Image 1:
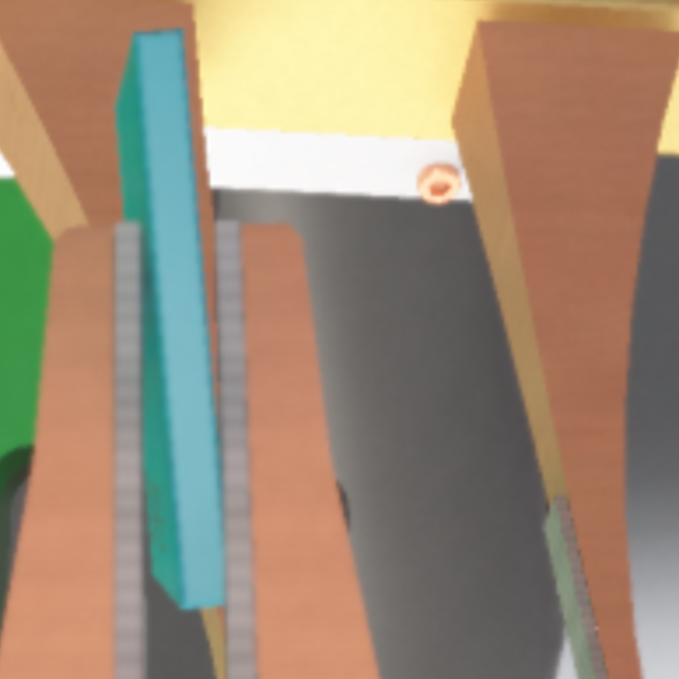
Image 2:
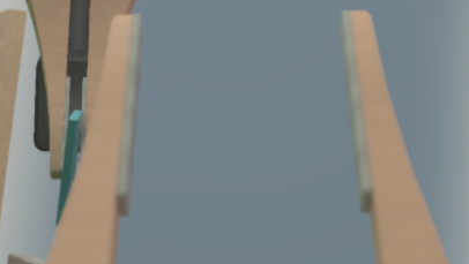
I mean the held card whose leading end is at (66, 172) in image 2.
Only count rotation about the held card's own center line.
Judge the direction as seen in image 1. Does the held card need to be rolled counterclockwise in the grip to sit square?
no
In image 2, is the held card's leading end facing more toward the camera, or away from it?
toward
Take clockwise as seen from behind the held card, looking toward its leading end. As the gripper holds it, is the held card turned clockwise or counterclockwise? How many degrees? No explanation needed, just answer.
4° counterclockwise
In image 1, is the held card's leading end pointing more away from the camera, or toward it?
away
